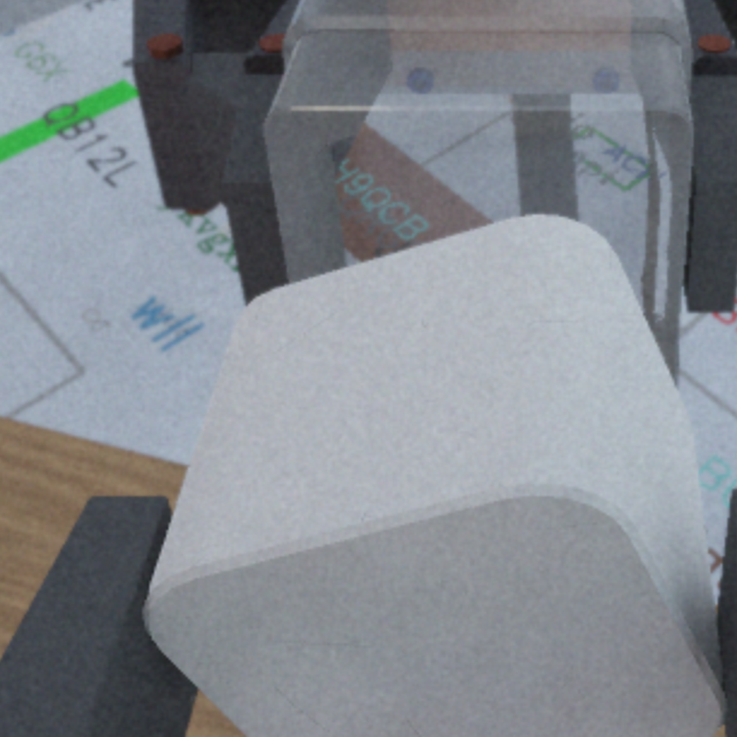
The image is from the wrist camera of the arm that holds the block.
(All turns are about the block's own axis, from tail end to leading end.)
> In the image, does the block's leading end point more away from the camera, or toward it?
Away

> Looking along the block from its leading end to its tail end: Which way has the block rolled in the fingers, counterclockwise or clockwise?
Clockwise

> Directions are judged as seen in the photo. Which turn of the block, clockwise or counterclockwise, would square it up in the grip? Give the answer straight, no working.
Clockwise

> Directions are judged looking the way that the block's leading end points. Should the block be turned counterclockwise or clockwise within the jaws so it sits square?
Clockwise
